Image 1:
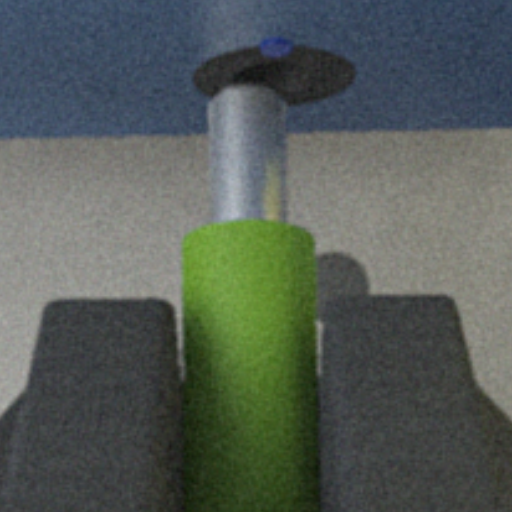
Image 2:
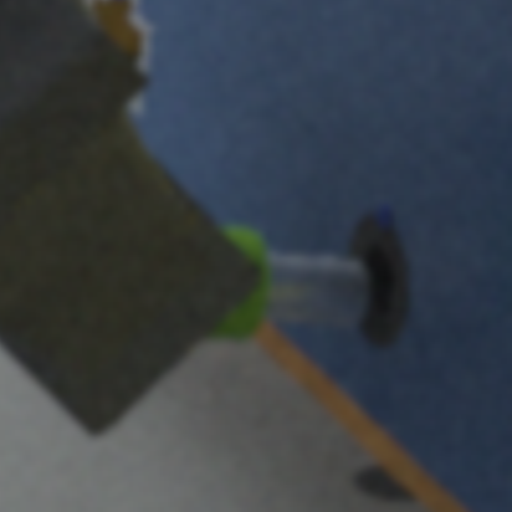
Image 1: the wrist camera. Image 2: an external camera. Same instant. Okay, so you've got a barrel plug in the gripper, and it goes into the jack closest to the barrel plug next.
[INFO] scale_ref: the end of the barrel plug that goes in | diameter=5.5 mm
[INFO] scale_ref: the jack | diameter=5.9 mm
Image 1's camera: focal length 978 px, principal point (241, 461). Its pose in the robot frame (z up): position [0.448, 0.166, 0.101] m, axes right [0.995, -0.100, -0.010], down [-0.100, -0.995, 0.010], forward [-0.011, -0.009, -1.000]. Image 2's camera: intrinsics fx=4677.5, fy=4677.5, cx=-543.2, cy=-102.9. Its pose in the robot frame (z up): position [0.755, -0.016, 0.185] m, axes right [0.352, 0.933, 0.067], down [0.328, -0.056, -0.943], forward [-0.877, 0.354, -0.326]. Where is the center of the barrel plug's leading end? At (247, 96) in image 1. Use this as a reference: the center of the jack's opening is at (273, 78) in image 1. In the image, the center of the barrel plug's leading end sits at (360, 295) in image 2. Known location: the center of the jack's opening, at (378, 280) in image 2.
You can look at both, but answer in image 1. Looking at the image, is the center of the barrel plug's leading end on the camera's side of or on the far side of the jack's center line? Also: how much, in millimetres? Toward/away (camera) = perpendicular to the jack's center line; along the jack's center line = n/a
Far side, 2.1 mm
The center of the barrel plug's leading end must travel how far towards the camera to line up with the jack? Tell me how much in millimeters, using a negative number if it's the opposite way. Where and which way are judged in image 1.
2.1
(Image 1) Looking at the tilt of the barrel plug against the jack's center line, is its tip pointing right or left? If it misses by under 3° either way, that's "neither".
neither
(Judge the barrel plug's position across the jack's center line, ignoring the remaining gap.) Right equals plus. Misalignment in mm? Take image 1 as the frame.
-1.9 mm
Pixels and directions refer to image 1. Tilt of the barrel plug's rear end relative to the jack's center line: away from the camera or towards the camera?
Towards
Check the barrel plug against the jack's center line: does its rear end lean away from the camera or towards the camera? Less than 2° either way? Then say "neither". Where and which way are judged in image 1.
Towards
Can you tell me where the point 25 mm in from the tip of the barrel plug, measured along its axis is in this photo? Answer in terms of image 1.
(250, 440)
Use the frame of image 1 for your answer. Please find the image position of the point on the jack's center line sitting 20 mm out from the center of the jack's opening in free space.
(278, 366)
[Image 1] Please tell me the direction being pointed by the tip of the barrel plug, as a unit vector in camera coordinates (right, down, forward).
[-0.01, -0.99, 0.12]
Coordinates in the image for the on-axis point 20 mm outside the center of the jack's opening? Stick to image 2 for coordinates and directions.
(157, 293)
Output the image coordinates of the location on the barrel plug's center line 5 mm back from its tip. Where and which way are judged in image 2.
(307, 290)
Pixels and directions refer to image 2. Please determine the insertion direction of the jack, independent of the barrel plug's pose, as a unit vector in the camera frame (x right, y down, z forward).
[0.96, -0.03, 0.28]
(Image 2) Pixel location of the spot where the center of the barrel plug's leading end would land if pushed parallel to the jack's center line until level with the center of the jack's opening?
(364, 294)
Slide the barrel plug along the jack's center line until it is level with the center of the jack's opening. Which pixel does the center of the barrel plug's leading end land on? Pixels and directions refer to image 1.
(247, 90)
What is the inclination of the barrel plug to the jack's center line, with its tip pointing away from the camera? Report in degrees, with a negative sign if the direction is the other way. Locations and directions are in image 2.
3.0
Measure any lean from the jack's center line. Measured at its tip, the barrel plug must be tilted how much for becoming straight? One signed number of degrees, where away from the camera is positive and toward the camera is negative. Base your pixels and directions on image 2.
-3.0°
